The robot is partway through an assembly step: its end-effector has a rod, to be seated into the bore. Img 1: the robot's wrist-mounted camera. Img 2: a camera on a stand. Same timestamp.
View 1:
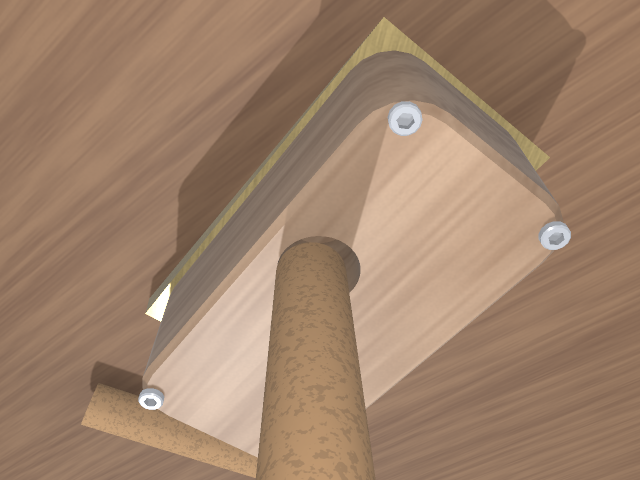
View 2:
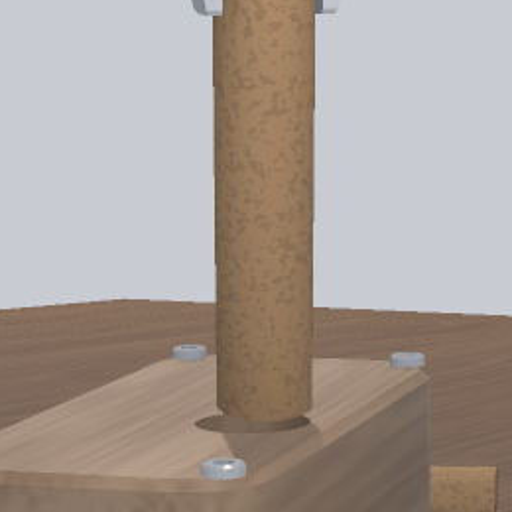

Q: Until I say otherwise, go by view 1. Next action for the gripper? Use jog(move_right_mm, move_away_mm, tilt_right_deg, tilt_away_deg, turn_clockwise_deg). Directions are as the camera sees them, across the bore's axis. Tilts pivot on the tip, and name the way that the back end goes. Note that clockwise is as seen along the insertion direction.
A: jog(1.6, 1.3, -1, 10, 0)
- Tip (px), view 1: [311, 274]
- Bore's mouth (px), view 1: [318, 271]
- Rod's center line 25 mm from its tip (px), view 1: [312, 338]
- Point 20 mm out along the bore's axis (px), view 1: [318, 332]
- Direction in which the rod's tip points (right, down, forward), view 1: [-0.02, -0.40, 0.91]
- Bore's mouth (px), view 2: [252, 422]
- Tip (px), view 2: [264, 404]
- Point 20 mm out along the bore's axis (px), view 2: [248, 298]
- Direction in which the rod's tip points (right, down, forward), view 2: [-0.04, 0.90, 0.44]
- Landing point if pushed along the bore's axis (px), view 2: [265, 422]
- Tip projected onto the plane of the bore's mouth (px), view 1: [311, 266]
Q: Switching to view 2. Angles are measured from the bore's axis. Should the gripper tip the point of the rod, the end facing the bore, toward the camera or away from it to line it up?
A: Toward the camera
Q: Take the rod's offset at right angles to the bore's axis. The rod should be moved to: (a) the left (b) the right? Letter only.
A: a
